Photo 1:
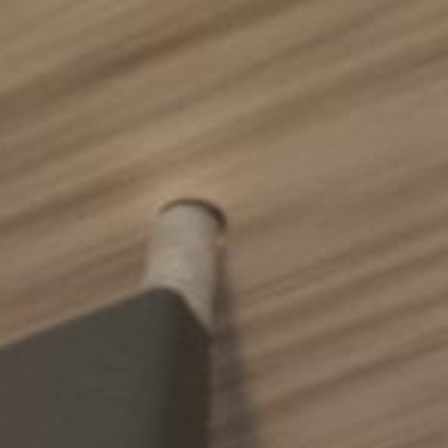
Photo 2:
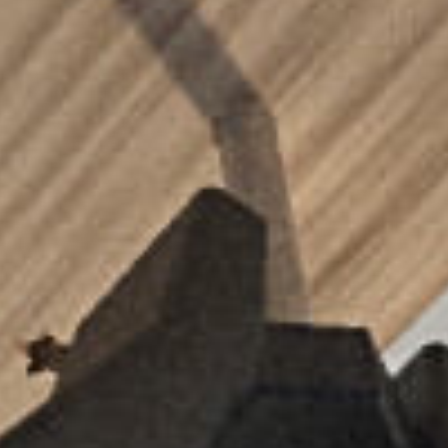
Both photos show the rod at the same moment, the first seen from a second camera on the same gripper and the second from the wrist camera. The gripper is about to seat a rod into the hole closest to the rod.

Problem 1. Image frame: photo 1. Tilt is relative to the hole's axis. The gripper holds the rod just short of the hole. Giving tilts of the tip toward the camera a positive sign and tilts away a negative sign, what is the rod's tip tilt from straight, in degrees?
-4°
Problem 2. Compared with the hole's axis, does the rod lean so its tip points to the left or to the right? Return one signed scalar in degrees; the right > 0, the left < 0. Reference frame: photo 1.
2
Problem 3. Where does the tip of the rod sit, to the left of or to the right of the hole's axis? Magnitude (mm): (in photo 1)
left, 0.4 mm
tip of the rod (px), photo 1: (186, 233)
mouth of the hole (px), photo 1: (192, 226)
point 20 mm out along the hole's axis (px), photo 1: (178, 421)
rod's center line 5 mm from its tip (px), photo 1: (180, 273)
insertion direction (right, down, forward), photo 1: [0.03, -0.61, 0.79]
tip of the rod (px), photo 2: (246, 128)
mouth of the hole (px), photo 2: (243, 132)
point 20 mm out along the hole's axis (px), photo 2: (248, 269)
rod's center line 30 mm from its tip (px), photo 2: (284, 365)
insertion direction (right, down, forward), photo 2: [-0.05, -0.43, 0.90]
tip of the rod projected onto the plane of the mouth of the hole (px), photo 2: (246, 126)
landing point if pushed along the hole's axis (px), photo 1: (186, 230)
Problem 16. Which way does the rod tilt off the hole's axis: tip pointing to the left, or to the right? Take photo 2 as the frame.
left
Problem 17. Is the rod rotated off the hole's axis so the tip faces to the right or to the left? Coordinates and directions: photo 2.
left
